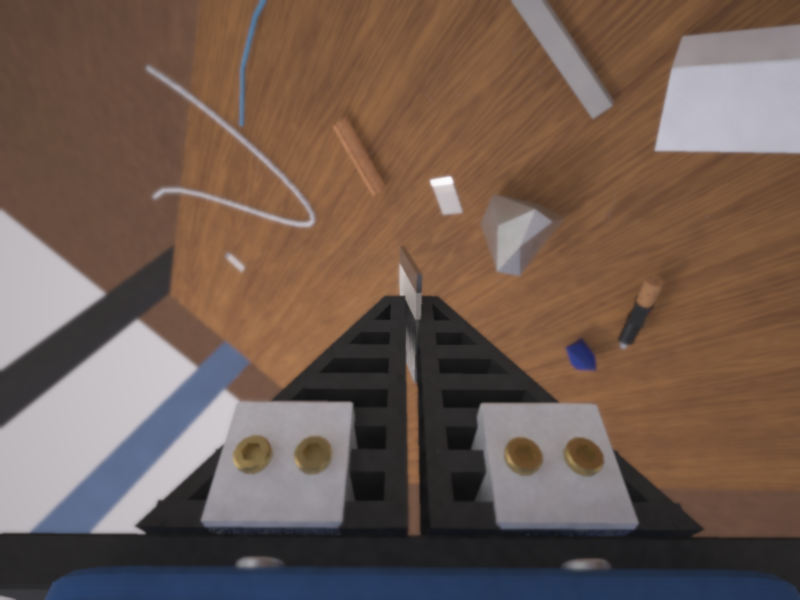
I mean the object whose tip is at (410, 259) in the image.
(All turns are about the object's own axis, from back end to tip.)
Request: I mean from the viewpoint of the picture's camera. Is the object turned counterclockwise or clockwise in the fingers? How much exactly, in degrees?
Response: counterclockwise, 12 degrees
